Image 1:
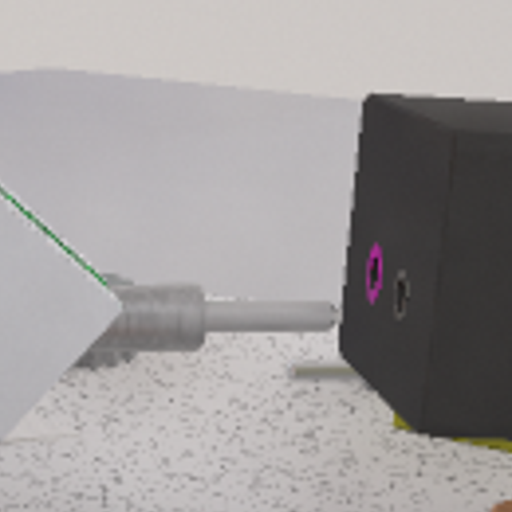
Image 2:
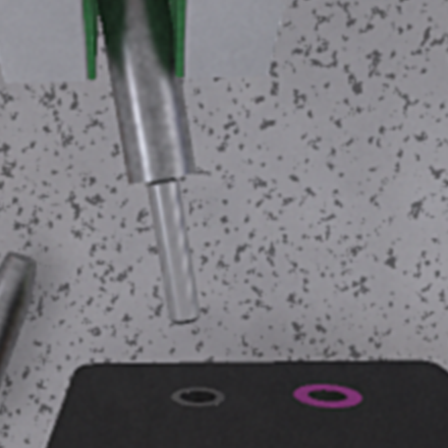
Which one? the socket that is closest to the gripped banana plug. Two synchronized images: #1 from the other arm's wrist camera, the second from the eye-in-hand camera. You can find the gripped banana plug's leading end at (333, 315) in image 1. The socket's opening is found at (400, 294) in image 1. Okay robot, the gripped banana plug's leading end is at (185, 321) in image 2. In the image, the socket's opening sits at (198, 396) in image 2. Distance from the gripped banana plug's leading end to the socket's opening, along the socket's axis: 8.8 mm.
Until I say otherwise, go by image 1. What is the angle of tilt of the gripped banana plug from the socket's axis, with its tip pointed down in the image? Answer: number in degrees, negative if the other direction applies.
-4
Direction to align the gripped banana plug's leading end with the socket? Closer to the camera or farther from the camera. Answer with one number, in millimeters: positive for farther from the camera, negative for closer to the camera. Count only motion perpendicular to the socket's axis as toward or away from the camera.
0.7
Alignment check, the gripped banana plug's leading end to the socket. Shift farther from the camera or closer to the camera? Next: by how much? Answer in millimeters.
0.7 mm farther
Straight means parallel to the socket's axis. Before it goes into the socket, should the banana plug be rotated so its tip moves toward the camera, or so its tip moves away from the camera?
It should be rotated so its tip moves toward the camera.
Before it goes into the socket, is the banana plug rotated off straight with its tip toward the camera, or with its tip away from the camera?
It's rotated with its tip away from the camera.
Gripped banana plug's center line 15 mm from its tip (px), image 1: (220, 317)
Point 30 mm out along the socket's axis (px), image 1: (168, 281)
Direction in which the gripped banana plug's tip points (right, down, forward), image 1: [0.98, -0.02, 0.21]
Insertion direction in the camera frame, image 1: [1.00, 0.05, 0.08]
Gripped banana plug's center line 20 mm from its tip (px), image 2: (159, 162)
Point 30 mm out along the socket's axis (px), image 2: (196, 149)
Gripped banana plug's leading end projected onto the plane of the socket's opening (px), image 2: (186, 388)
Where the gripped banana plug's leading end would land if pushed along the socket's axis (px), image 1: (400, 319)
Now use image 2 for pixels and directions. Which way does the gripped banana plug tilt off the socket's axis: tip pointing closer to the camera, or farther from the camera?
Closer
